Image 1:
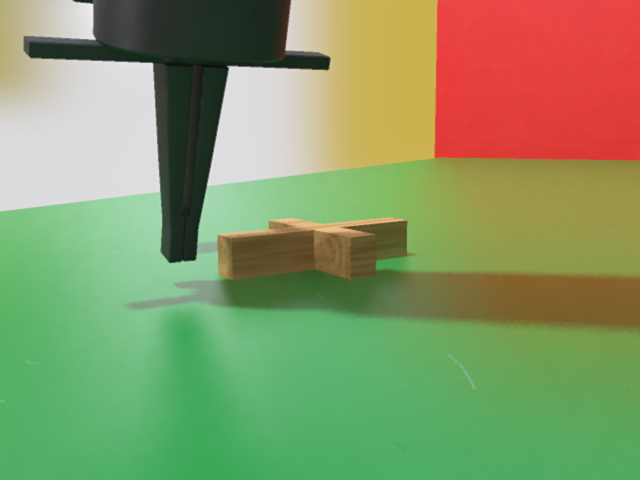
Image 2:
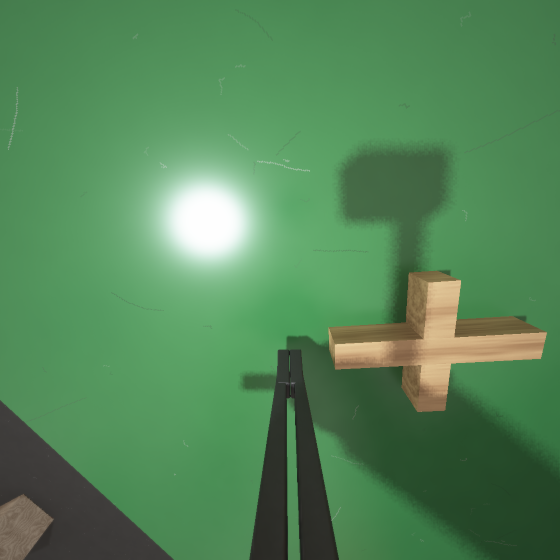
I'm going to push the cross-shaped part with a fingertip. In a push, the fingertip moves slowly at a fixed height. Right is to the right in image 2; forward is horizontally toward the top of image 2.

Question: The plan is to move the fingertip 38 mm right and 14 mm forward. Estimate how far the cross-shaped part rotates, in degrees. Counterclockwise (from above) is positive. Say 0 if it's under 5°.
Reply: -6
